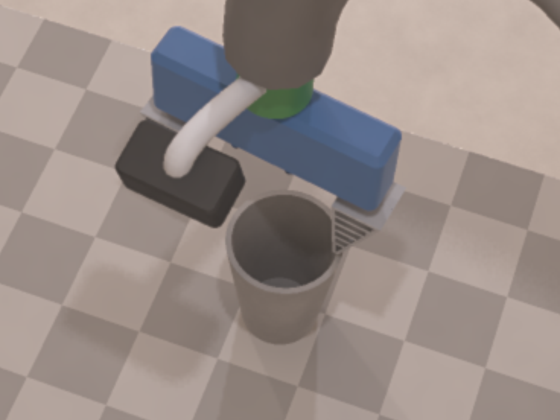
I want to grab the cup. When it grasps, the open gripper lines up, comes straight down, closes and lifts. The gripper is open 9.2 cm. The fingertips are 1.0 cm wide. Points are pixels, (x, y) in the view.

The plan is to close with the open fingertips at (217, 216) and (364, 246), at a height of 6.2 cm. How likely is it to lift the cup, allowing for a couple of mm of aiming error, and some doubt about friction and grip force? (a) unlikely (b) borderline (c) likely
b
